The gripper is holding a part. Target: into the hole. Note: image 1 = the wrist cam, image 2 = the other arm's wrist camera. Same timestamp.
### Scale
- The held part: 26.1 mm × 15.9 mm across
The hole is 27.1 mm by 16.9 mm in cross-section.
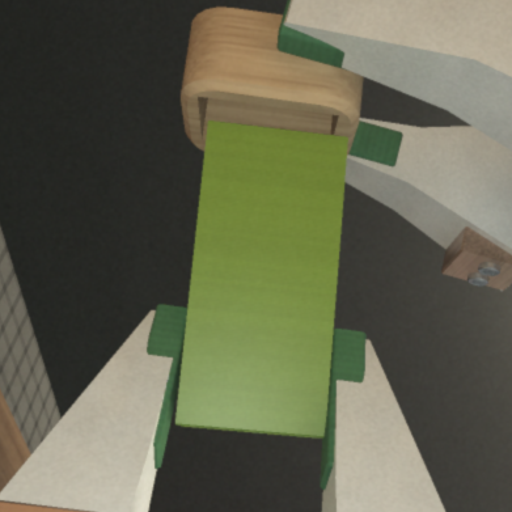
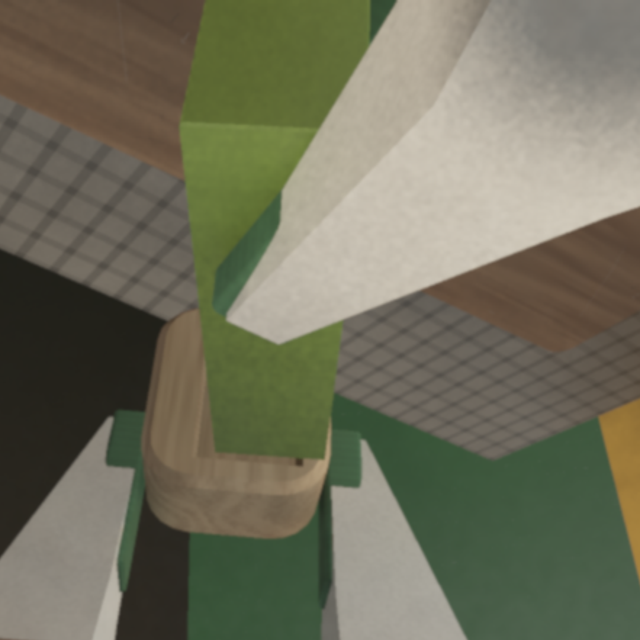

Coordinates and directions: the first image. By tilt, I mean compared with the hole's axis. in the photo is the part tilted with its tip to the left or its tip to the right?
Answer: left
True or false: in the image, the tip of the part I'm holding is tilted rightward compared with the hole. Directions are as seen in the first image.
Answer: False
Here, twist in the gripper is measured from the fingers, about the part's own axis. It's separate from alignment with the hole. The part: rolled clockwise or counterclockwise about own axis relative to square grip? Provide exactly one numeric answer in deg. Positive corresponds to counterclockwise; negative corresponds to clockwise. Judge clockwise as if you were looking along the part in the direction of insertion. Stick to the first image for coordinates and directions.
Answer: -1.4
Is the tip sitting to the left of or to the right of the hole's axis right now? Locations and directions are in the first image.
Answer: right
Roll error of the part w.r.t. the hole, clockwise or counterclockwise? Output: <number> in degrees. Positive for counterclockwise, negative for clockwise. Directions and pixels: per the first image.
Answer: -1.3
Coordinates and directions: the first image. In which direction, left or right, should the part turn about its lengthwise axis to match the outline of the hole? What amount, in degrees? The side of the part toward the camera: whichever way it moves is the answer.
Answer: left, 1.3°
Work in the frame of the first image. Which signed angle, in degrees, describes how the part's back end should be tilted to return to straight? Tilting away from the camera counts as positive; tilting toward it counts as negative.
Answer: -4.4°
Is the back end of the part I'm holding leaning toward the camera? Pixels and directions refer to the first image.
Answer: No.
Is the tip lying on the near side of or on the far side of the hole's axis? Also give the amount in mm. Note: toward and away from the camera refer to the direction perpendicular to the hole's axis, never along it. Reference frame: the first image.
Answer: near side, 3.4 mm
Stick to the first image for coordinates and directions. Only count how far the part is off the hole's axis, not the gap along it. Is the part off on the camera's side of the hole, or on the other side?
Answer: the camera's side
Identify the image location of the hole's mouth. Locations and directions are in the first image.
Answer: [266, 128]
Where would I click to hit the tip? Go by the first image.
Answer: [276, 145]
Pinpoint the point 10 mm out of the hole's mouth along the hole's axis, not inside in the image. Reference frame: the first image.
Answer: [261, 173]
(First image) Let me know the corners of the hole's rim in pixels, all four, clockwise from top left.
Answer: [197, 96], [339, 115], [328, 156], [201, 139]
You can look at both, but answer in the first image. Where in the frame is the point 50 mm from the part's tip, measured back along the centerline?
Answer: [252, 399]
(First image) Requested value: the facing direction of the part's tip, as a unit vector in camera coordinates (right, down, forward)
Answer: [0.09, -0.99, 0.15]
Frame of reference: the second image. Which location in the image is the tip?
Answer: [276, 382]
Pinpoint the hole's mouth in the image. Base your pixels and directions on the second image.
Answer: [253, 388]
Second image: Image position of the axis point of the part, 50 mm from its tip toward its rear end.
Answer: [282, 92]
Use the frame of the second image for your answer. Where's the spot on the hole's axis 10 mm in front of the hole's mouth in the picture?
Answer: [257, 349]
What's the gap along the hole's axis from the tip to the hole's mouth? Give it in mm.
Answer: 5.2 mm
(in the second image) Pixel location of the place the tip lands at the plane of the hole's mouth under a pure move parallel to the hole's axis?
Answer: [273, 402]
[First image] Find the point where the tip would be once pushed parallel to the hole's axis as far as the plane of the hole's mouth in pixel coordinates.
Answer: [278, 121]
